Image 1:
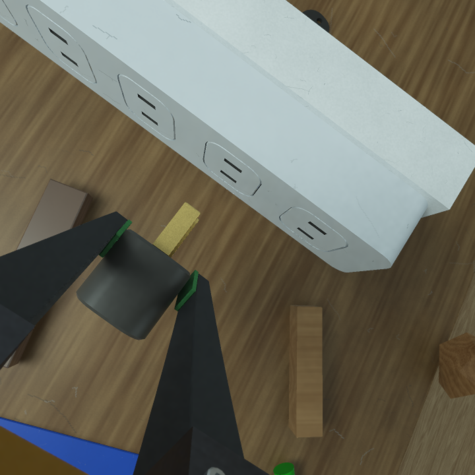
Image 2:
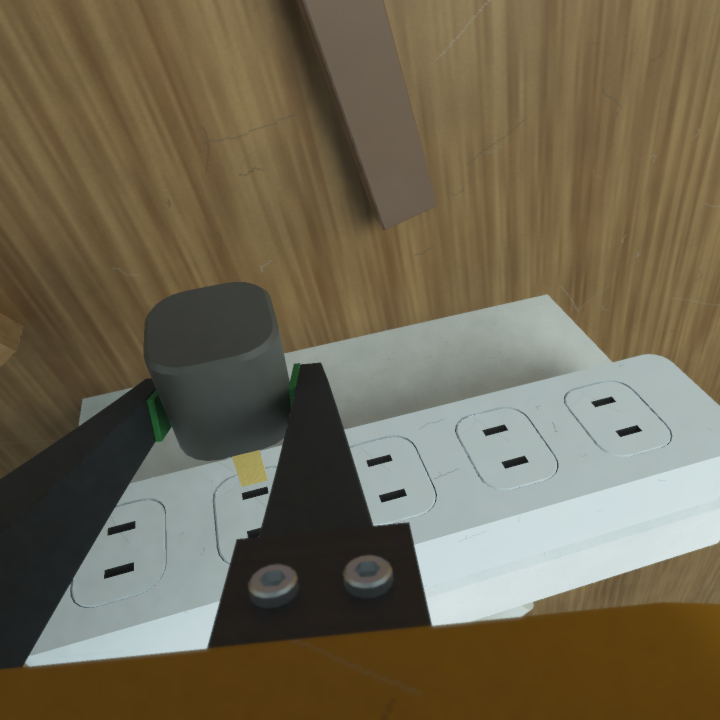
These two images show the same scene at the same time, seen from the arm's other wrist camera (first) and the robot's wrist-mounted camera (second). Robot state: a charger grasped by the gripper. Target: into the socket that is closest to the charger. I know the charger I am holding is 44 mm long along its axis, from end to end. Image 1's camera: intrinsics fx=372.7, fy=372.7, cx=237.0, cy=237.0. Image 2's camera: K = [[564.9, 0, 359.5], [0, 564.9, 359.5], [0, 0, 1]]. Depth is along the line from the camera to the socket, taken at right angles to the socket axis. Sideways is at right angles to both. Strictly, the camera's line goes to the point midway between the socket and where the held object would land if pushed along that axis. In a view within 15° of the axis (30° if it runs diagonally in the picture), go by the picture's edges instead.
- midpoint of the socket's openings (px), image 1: [230, 171]
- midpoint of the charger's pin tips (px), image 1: [192, 211]
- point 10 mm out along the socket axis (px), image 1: [214, 192]
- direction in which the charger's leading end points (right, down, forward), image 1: [0.58, -0.80, 0.19]
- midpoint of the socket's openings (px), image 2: [258, 511]
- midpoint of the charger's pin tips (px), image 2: [251, 462]
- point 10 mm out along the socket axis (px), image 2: [250, 489]
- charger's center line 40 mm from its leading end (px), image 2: [213, 336]
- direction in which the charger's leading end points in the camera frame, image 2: [0.07, 0.76, 0.65]
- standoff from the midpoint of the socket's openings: 19.9 mm
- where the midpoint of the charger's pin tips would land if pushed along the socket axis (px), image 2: [265, 508]
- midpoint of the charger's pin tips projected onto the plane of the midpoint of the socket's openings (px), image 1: [225, 168]
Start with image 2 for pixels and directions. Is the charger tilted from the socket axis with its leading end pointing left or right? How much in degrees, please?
0°
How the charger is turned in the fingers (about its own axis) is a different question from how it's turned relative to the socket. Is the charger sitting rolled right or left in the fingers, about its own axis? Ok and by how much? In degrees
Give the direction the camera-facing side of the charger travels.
right, 11°
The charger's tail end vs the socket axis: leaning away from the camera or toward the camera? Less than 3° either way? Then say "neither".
neither
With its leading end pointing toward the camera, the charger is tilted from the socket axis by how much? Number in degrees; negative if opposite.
0
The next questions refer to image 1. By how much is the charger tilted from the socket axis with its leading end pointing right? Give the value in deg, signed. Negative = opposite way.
0
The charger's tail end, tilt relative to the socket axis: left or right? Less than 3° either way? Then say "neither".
neither
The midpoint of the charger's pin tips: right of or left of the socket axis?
left
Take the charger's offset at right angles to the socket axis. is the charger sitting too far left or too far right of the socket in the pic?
too far left
